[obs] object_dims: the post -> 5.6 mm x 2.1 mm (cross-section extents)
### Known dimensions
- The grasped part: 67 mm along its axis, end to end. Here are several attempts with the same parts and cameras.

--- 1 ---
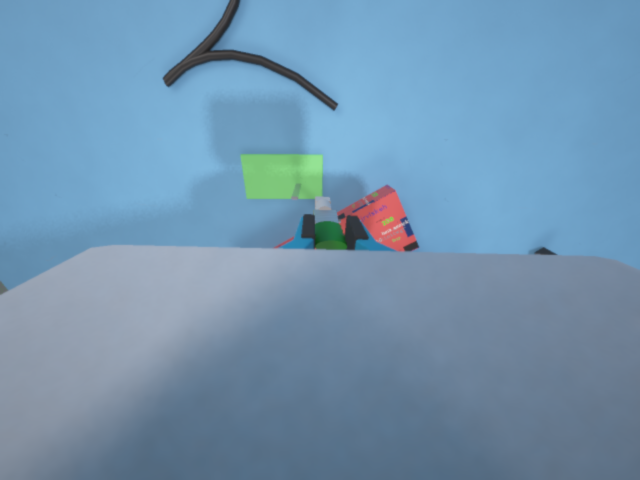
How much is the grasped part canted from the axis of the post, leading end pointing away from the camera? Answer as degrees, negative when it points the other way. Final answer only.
-1.9

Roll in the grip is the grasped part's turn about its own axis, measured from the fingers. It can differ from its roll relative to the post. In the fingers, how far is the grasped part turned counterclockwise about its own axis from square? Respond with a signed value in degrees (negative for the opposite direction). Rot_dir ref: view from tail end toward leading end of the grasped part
0.0
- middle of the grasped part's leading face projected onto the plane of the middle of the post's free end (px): (321, 198)

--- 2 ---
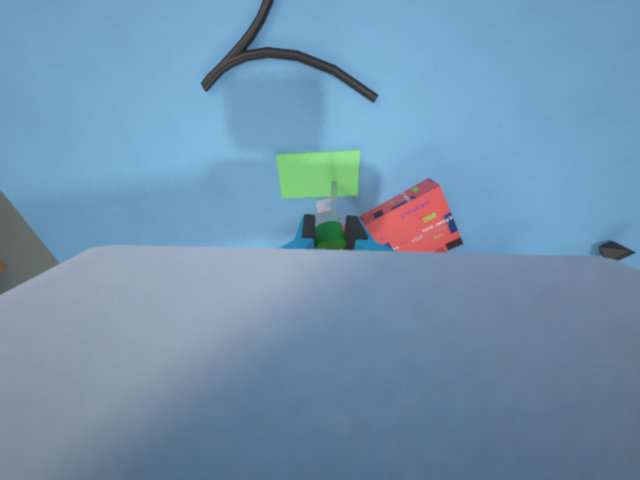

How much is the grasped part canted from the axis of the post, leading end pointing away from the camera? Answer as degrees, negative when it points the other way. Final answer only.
3.6

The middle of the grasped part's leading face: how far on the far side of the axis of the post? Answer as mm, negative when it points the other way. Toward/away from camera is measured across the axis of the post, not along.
2.4

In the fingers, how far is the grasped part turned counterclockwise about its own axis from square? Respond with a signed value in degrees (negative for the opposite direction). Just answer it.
15.8
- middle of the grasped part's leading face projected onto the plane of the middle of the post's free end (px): (324, 202)
